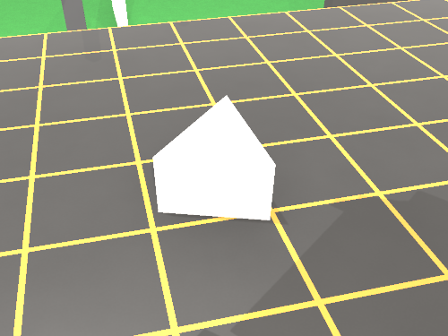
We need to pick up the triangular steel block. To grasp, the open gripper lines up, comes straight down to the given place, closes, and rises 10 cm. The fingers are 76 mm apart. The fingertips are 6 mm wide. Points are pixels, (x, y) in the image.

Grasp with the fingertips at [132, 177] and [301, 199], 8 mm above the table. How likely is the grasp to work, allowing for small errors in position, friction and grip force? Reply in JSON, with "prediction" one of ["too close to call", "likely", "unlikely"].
{"prediction": "likely"}
